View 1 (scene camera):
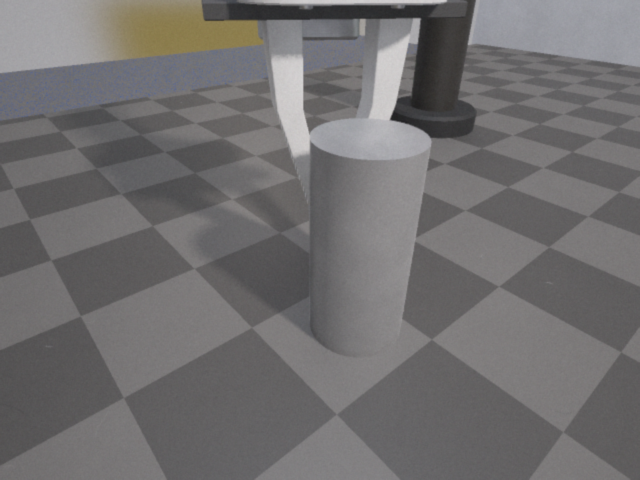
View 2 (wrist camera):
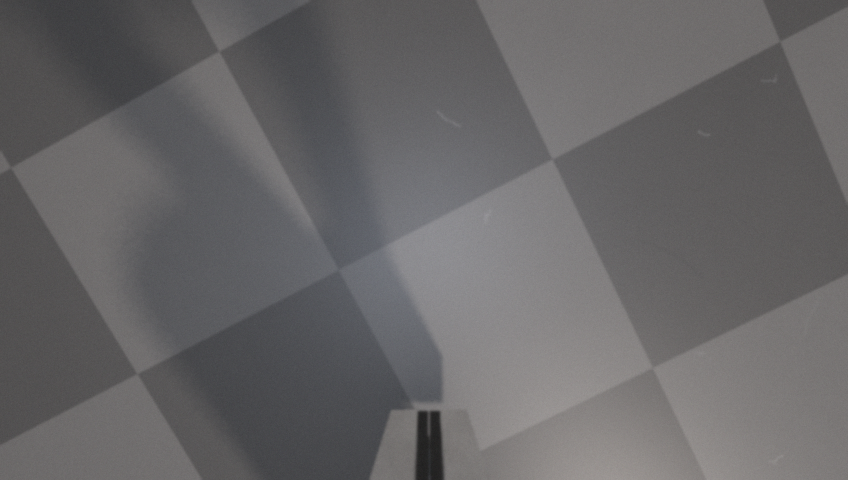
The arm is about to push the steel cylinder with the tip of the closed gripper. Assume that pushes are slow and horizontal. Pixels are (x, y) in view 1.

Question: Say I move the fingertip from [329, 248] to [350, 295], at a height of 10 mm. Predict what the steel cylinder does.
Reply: It slides along, and stays upright.

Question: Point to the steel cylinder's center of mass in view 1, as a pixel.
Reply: [361, 242]
